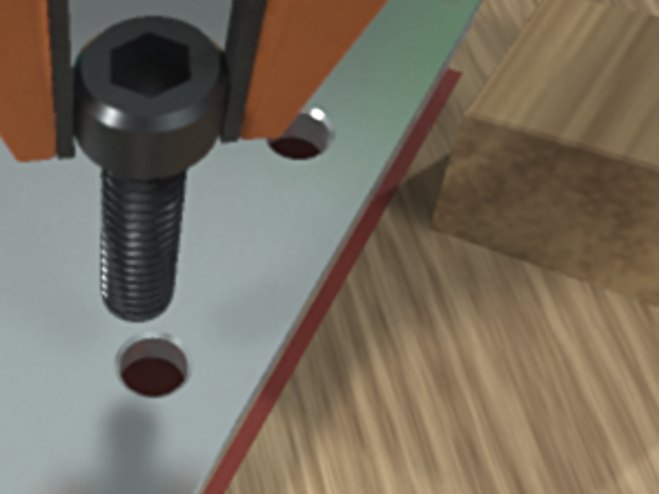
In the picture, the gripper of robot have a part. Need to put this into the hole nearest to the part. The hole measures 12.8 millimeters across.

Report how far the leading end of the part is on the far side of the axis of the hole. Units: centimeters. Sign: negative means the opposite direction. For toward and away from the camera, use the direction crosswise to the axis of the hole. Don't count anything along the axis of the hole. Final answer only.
-0.1
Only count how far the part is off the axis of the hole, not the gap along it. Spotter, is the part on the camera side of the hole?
Yes
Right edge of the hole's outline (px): [188, 365]
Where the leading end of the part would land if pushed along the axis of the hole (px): [133, 367]
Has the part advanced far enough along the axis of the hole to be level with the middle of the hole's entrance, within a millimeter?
No
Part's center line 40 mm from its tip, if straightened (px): [146, 93]
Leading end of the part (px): [137, 294]
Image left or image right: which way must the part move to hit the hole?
Image right
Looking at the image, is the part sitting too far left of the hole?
Yes
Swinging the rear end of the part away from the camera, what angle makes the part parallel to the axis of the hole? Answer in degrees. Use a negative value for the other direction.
0
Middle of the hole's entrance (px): [153, 364]
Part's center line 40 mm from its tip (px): [148, 92]
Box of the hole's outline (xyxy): [118, 335, 188, 394]
